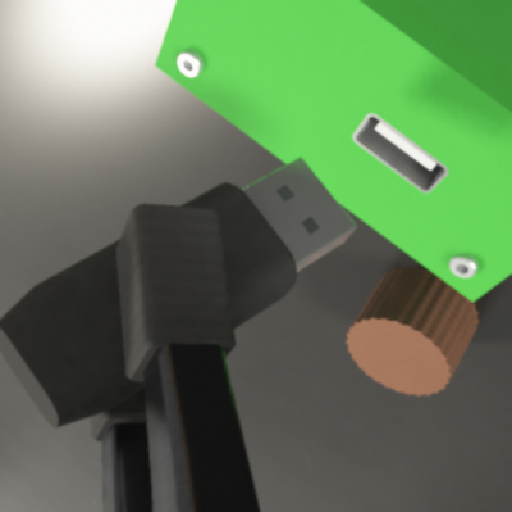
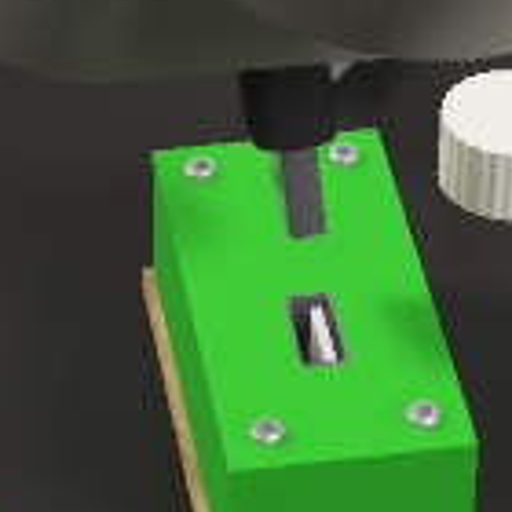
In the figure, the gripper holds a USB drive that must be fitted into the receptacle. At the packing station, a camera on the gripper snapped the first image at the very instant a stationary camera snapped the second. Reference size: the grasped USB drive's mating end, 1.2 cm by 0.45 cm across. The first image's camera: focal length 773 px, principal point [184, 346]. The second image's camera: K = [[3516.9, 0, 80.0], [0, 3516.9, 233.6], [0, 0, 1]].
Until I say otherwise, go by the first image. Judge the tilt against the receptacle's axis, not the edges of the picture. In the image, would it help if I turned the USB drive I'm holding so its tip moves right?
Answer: No
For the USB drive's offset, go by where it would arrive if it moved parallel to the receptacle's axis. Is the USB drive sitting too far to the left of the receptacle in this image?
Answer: Yes
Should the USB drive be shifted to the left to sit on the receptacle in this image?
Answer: No
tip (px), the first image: [323, 199]
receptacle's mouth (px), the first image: [399, 153]
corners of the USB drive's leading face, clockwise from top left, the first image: [301, 154], [358, 226], [344, 242], [290, 173]
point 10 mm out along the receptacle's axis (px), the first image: [368, 198]
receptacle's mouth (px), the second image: [316, 329]
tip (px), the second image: [301, 220]
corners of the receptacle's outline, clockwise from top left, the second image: [286, 298], [327, 293], [346, 361], [304, 365]
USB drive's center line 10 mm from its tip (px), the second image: [292, 144]
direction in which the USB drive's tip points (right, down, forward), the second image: [0.13, 0.92, 0.37]
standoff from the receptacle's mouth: 14 mm
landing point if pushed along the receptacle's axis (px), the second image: [299, 305]
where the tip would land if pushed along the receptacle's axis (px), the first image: [367, 139]
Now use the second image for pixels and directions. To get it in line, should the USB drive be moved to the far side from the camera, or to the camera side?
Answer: To the camera side, 4 mm.
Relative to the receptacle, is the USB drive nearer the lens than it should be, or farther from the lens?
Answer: Farther
